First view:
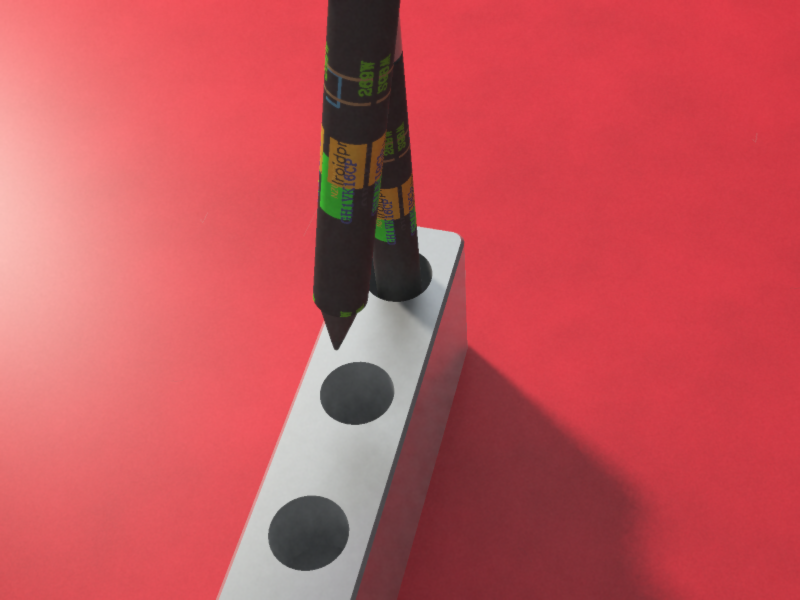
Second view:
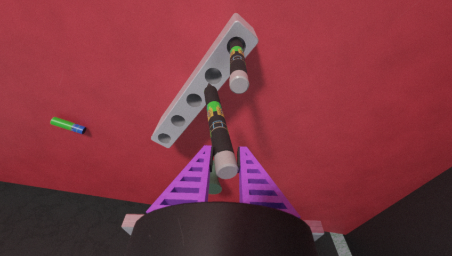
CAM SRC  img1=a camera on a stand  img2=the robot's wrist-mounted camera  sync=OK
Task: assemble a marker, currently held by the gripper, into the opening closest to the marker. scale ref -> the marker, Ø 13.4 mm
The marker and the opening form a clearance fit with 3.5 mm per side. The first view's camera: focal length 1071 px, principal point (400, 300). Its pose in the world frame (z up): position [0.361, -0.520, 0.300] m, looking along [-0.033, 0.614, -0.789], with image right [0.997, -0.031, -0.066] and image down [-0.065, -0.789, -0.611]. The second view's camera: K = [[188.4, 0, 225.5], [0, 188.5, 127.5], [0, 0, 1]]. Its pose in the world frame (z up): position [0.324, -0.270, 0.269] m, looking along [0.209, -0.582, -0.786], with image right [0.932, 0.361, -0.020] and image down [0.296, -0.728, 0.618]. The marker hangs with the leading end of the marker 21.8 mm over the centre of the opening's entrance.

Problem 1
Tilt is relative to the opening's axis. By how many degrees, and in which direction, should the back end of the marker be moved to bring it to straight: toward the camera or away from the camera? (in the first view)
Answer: 3°, toward the camera
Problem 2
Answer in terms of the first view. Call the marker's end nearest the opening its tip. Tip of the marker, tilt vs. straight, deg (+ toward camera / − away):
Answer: 3°
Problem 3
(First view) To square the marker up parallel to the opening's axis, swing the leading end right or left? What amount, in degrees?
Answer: Right, 10 degrees
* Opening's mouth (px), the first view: (357, 392)
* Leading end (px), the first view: (336, 348)
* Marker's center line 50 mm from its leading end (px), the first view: (347, 203)
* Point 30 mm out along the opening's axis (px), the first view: (345, 327)
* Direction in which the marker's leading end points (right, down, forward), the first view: [-0.09, 0.67, 0.73]
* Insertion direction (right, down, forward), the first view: [0.07, 0.61, 0.79]
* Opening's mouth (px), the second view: (213, 76)
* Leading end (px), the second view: (208, 83)
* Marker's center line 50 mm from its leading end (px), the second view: (213, 107)
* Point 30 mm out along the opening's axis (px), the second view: (211, 87)
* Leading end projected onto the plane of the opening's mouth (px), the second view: (210, 75)
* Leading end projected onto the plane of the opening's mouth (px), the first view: (345, 394)
